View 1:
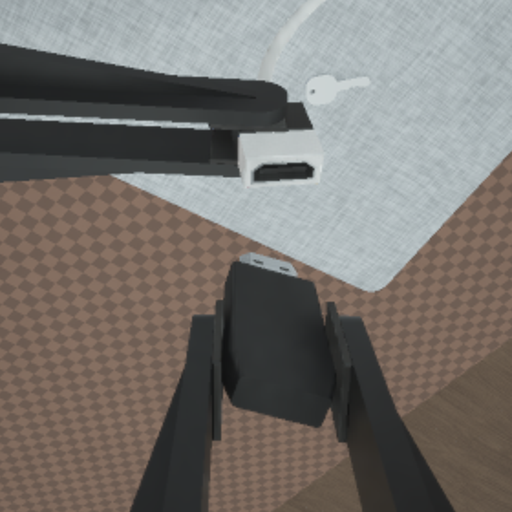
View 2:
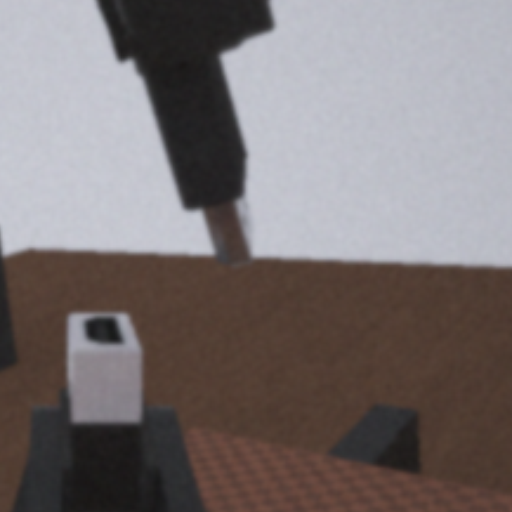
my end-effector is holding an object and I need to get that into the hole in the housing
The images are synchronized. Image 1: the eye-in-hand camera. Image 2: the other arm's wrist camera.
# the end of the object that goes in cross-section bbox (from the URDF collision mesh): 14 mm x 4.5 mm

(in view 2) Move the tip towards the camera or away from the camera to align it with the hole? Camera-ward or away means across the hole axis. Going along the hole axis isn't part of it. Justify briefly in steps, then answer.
View 2: tip at (236, 245), hole at (102, 329)
View 1: tip at (267, 265), hole at (283, 171)
Let g be the gap along the axis, d the offset away from view 2's camera, and s the offset to the right in view 2
s ≈ 17.9 mm
In view 2 it looks 11.4 mm out along the axis: 0.96 g + 0.27 d - 0.02 s = 11.4
In view 1 it looks -10.4 mm across the axis (right is positive): 0.89 d - 0.46 s = -10.4
Solving: g = 12.9 mm, d = -2.4 mm
=> away
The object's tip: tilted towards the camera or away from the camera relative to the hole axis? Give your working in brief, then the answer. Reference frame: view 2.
If it were straight, the object would be seen about 81° from end-on
It's seen about 69° from end-on
Its rear end leans 81 - 69 = 12° towards the camera, so its tip points away from the camera
=> away
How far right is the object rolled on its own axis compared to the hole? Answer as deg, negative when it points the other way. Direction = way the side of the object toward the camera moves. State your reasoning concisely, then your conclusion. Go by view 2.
Across its tip, its midline runs from (219, 249) to (253, 241)
Matched to the hole, that would run from (220, 250) to (252, 239)
So it's rolled about 16° left
=> -16
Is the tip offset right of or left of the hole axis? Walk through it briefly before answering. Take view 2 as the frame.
Tip at (236, 245), hole at (102, 329)
Gap along the axis ≈ 13.0 mm
Pushed straight in, it lands at (232, 340)
Its miss has a component of 130.5 px right
Scale that way ≈ 7.3 px/mm
Offset = 130.5 / 7.3 = 17.9 mm
=> right
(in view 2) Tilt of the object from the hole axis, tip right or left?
right
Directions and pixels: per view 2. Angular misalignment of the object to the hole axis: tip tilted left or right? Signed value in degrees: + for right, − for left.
18
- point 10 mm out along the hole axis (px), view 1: (292, 199)
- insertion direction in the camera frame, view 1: [-0.12, -0.60, 0.79]
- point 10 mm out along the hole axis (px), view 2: (103, 260)
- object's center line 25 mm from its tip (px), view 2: (183, 63)
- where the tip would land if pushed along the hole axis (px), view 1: (258, 227)
